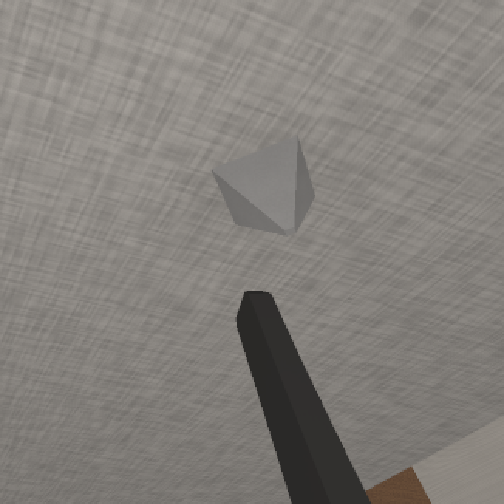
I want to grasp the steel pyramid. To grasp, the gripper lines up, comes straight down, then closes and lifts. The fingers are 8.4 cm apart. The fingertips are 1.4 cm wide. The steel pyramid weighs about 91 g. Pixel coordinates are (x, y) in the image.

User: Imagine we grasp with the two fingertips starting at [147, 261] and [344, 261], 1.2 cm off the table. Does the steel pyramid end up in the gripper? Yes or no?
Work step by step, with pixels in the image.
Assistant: Way in: clear.
Between the pads: nothing. They close 1.2 cm to the side of it.
Answer: No
